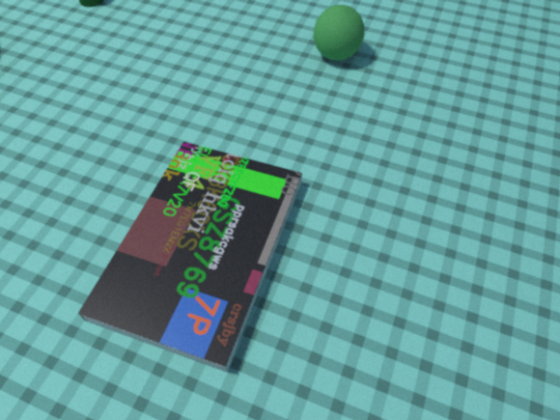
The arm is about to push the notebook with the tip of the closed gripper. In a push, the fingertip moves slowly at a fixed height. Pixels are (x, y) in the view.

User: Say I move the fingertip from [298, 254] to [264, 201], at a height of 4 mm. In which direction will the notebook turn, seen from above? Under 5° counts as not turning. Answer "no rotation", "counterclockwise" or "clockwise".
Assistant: counterclockwise
